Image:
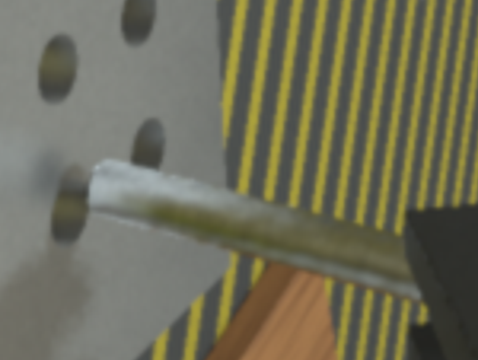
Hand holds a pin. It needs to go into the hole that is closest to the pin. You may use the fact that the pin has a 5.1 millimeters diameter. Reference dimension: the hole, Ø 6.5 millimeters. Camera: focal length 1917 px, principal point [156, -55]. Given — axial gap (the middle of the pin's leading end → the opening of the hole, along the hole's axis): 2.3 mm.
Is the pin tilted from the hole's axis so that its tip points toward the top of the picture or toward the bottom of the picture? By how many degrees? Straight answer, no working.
Up, 3 degrees
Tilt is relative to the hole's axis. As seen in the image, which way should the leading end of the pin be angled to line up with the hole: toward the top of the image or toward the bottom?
bottom
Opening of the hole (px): [70, 213]
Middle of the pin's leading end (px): [96, 185]
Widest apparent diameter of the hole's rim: 72 px
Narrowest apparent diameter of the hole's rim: 36 px
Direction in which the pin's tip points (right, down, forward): [-0.87, -0.17, 0.47]
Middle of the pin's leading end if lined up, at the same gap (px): [91, 217]
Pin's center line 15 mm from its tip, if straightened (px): [245, 215]
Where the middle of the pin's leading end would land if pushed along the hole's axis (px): [74, 180]
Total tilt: 3 degrees
